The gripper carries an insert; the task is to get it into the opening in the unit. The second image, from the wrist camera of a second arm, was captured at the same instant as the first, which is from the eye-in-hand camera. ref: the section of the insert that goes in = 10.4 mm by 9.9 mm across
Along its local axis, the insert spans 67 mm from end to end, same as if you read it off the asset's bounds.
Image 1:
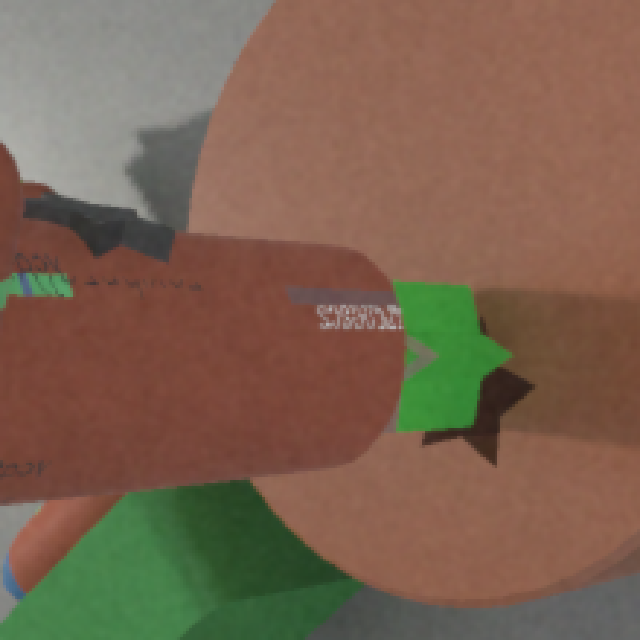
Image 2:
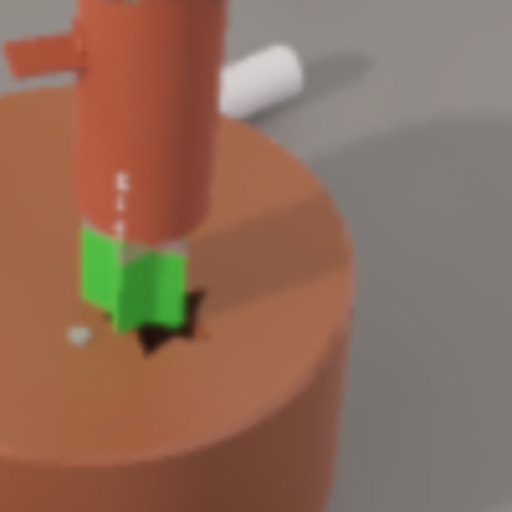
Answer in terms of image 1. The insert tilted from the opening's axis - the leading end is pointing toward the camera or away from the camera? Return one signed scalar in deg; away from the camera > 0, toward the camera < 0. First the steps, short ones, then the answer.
Leading end at [454, 356]
30 mm back along its center line: [145, 360]
If it were straight, that would be at [139, 356]
The difference has a component of 6.2 px toward the camera
At about 12.74 px/mm, that's 6.2 / 12.74 = 0.5 mm
Its rear end leans asin(0.5 / 30) = 1° that way, so its leading end points away from the camera
Answer: +1

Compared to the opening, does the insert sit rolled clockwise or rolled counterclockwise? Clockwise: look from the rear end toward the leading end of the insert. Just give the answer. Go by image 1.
Clockwise

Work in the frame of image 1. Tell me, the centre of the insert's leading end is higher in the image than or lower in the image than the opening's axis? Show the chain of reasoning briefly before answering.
Leading end at [454, 356], opening at [469, 394]
Gap along the axis ≈ 0.2 mm
Pushed straight in, it lands at [456, 356]
Its miss has a component of 38.2 px up in the image
Scale that way ≈ 13.36 px/mm
Offset = 38.2 / 13.36 = 2.9 mm
Answer: Higher

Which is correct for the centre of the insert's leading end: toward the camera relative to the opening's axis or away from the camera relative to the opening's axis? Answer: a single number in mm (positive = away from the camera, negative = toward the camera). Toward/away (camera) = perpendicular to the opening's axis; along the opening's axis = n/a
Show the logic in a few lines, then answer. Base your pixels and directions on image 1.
Image 1: leading end at [454, 356], opening at [469, 394]
Image 2: leading end at [136, 300], opening at [161, 315]
Let g be the gap along the axis, d the offset away from image 1's camera, and s the offset downward in image 1
s ≈ -2.9 mm
In image 1 it looks 0.9 mm out along the axis: 0.58 g + 0.81 d + 0.02 s = 0.9
In image 2 it looks 1.4 mm out along the axis: 0.71 g - 0.41 d - 0.57 s = 1.4
Solving: g = 0.2 mm, d = 1.0 mm
Answer: +1.0
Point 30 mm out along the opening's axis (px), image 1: [157, 406]
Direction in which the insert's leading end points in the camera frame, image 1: [0.43, -0.01, 0.90]
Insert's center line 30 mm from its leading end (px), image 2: [149, 63]
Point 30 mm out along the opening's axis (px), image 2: [171, 79]
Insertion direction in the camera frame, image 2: [0.02, 0.65, 0.76]
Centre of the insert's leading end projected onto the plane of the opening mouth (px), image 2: [136, 302]

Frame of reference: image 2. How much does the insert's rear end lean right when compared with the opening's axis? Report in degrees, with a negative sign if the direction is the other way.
+1

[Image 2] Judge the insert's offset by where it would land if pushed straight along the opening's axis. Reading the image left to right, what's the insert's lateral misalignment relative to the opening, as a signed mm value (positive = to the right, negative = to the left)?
-2.5 mm

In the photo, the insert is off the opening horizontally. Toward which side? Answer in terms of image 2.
The left side
